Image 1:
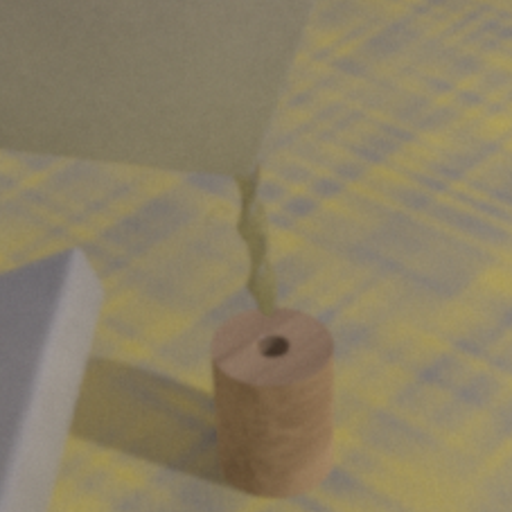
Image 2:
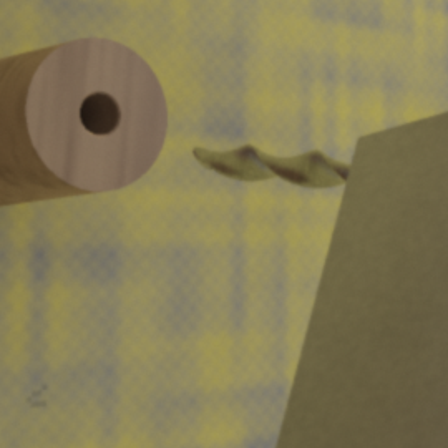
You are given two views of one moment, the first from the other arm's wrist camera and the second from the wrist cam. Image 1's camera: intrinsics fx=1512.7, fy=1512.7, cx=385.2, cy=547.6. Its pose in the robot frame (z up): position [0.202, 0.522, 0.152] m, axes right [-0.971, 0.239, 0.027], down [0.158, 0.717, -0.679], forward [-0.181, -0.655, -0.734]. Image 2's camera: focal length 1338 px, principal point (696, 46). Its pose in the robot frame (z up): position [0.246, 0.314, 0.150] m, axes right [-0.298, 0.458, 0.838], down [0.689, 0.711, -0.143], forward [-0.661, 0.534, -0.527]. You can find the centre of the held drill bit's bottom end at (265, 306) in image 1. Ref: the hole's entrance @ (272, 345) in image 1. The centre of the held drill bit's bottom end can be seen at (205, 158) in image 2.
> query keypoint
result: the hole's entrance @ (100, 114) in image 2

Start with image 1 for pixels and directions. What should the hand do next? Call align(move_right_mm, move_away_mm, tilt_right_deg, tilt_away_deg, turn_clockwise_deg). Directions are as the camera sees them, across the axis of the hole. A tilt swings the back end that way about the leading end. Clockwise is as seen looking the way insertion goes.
align(0.7, 7.1, 5, 8, 0)
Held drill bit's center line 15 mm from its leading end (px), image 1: (251, 217)
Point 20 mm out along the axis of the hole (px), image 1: (267, 220)
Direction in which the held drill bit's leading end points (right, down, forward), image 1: [0.04, 0.56, 0.83]
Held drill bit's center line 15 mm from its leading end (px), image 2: (307, 168)
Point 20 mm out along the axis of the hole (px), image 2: (222, 90)
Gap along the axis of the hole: 12 mm
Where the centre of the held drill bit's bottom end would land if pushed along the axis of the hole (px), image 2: (133, 169)
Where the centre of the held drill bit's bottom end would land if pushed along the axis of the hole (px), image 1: (268, 380)
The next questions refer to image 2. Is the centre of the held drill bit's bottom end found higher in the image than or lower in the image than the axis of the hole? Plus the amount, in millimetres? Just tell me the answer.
Lower, 7 mm
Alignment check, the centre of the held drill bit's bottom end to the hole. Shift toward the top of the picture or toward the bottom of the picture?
Up
